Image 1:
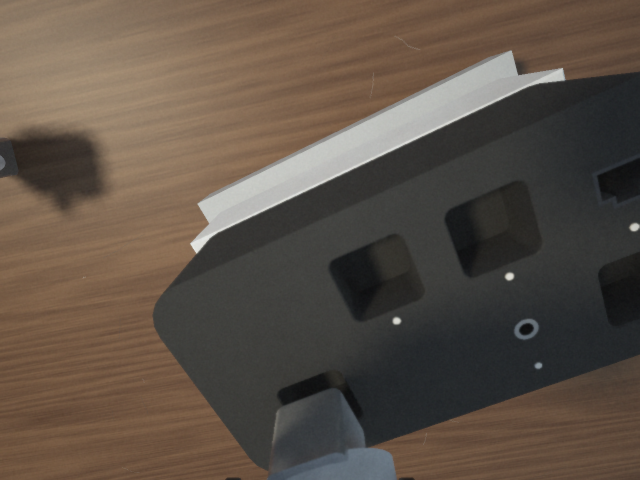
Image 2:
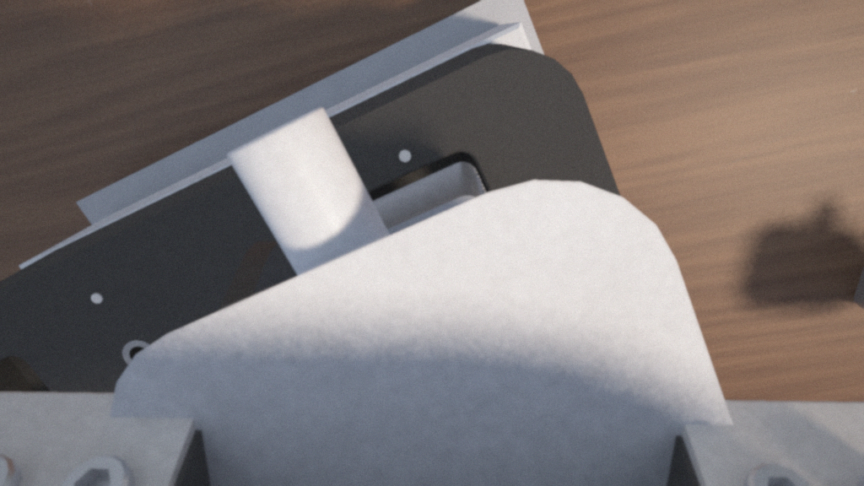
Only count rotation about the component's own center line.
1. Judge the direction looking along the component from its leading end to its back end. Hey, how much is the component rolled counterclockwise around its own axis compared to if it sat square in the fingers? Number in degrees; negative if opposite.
-25

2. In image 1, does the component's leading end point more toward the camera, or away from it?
away

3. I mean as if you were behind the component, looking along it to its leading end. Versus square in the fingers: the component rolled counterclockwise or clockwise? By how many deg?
counterclockwise, 25°

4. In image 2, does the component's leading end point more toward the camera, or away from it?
away

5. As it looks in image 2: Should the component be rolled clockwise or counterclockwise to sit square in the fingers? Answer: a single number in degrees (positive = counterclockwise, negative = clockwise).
-25

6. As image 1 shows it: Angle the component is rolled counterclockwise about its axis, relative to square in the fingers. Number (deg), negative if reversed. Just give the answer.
25
